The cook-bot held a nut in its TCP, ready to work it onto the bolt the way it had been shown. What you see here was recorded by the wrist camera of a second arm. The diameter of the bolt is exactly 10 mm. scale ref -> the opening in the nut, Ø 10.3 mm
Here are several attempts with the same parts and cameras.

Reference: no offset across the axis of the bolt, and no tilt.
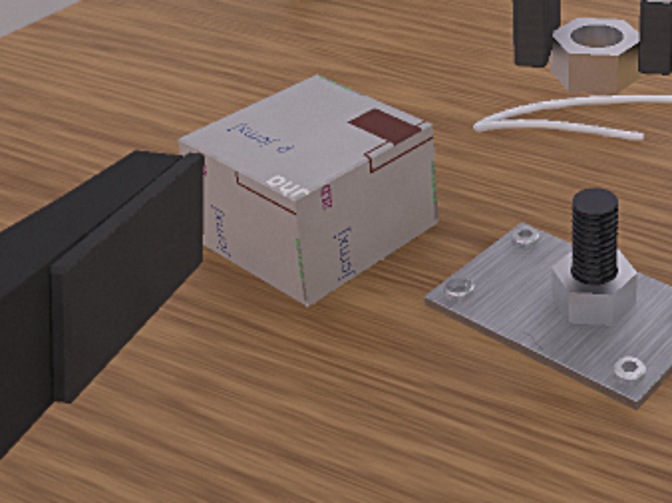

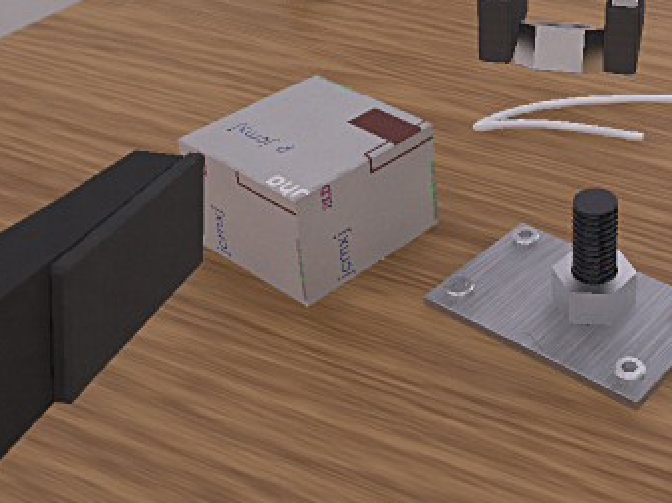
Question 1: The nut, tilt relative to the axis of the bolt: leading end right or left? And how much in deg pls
Left, 4 deg
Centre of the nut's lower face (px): x=561, y=67
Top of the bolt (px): x=595, y=199
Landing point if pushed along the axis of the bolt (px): x=561, y=196

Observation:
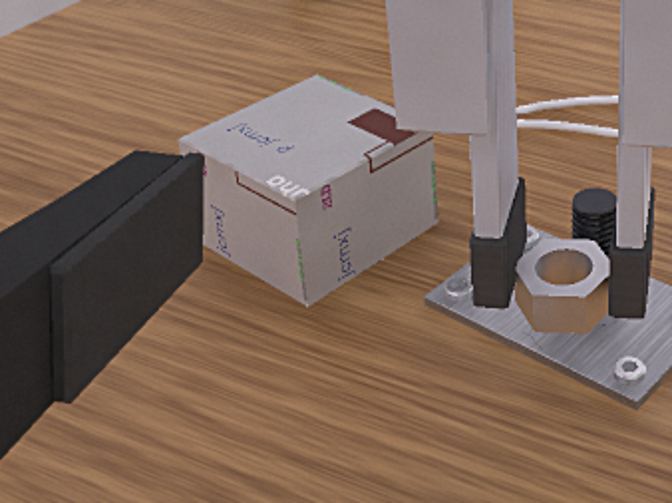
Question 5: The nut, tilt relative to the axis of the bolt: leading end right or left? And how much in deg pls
Right, 2 deg
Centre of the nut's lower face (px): x=565, y=304
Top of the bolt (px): x=595, y=199
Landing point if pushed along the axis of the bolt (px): x=565, y=306

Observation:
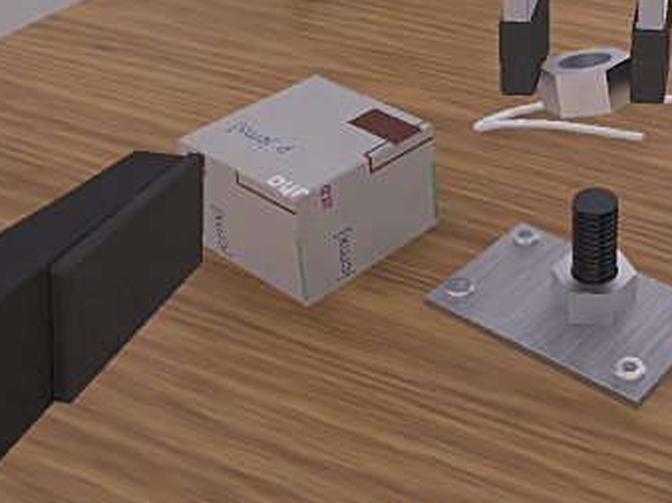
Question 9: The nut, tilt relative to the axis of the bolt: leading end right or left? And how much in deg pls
Right, 9 deg
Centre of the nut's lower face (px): x=591, y=103
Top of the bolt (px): x=595, y=199
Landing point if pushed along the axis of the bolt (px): x=590, y=228

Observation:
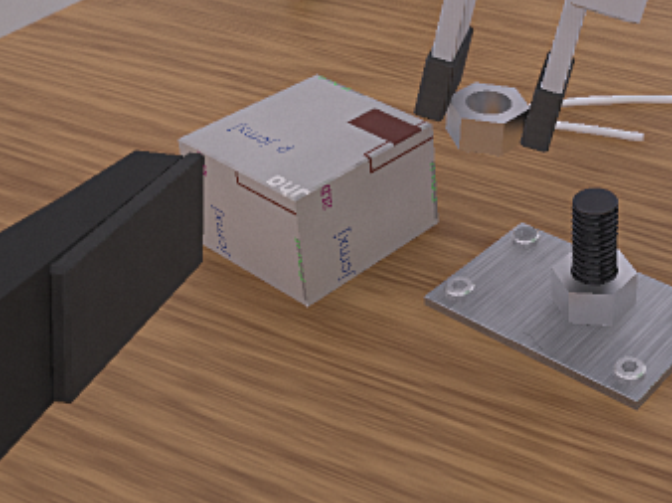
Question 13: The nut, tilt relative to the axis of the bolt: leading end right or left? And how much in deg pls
Left, 5 deg
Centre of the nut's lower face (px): x=486, y=135
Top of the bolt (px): x=595, y=199
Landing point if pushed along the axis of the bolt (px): x=486, y=145

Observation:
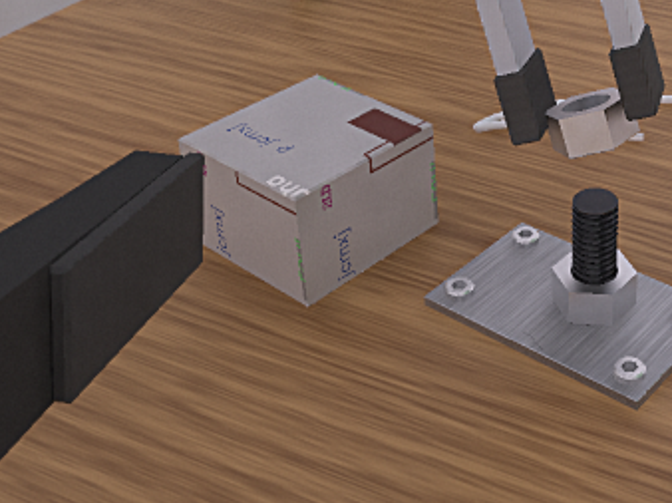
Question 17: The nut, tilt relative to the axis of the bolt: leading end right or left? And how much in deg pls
Right, 16 deg
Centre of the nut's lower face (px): x=596, y=141
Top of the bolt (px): x=595, y=199
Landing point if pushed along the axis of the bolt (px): x=596, y=195

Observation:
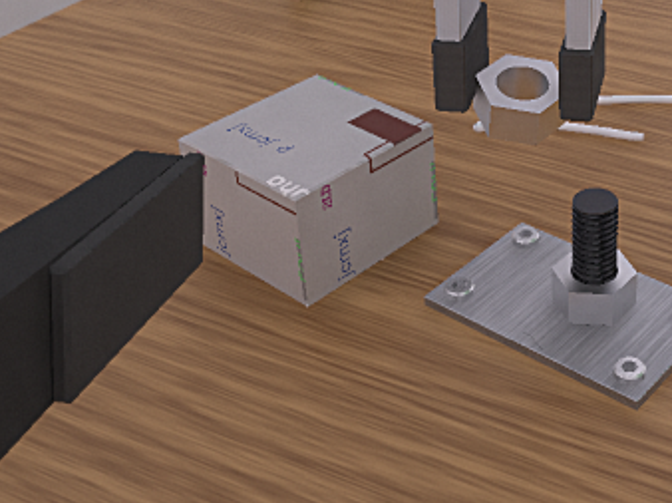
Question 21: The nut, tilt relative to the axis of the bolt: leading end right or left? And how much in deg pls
Left, 6 deg
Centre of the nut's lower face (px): x=519, y=116
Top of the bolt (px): x=595, y=199
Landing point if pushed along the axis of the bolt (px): x=521, y=208

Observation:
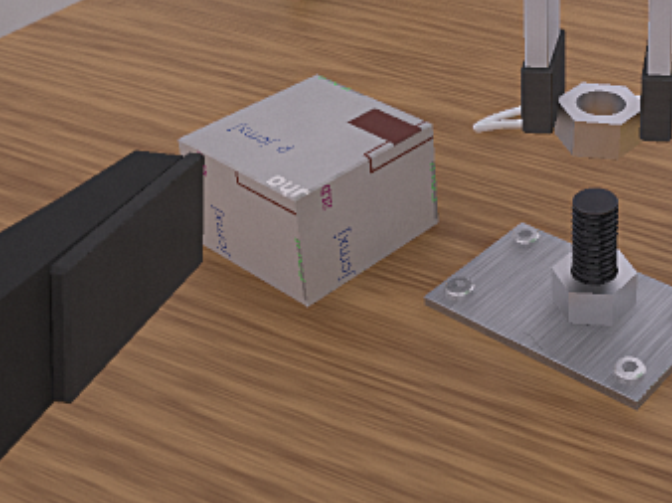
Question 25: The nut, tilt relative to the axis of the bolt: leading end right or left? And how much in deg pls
Left, 2 deg
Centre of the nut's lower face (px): x=598, y=138
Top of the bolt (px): x=595, y=199
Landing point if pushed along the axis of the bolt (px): x=598, y=185
